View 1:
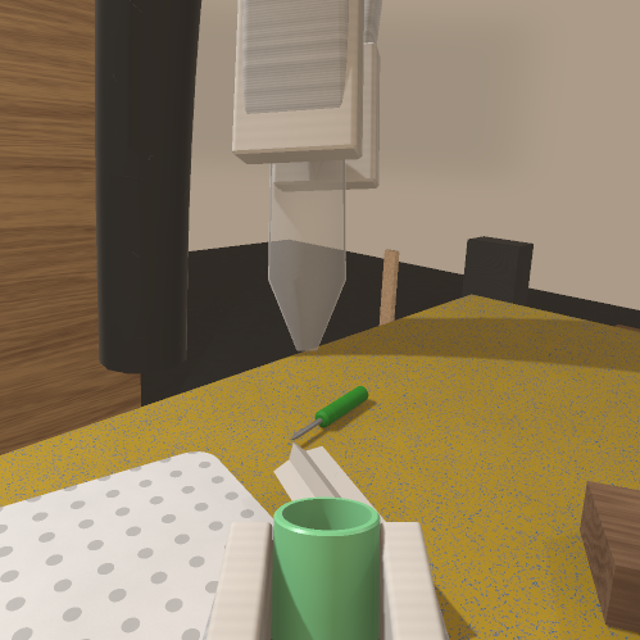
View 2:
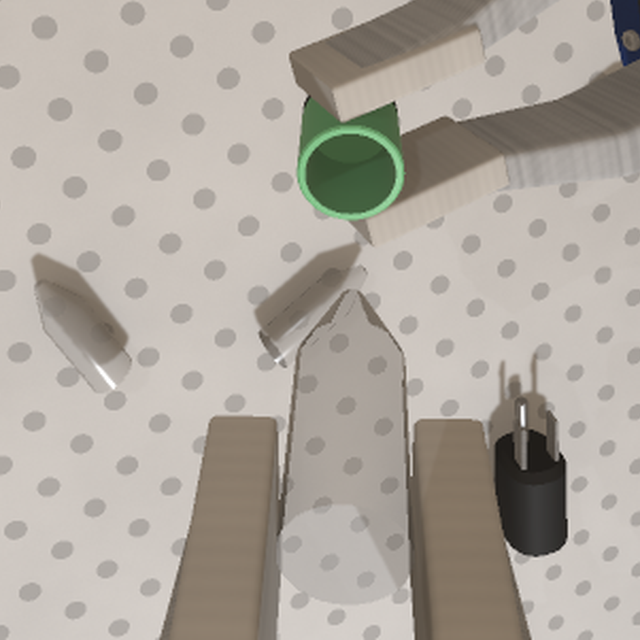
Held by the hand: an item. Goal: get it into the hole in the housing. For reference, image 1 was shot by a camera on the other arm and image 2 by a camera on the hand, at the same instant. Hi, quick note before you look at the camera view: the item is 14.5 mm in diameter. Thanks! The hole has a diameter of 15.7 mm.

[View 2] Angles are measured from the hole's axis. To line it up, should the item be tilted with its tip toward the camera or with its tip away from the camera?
Tilt it 2° with its tip away from the camera.

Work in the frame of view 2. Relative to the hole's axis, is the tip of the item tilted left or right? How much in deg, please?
Right, 2°

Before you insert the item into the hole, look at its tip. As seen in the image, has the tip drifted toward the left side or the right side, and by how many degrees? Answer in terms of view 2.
The right side, 2 degrees

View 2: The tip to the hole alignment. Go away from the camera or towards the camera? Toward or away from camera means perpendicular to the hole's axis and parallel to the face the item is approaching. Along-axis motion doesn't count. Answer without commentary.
Towards
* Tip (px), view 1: (306, 350)
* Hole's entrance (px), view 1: (327, 513)
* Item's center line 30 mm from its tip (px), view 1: (307, 190)
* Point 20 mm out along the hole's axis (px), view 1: (329, 396)
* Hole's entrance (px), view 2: (350, 174)
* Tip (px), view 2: (352, 299)
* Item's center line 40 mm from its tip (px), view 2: (344, 554)
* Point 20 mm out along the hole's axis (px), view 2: (351, 242)
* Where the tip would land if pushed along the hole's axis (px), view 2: (351, 196)
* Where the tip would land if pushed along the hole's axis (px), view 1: (303, 511)
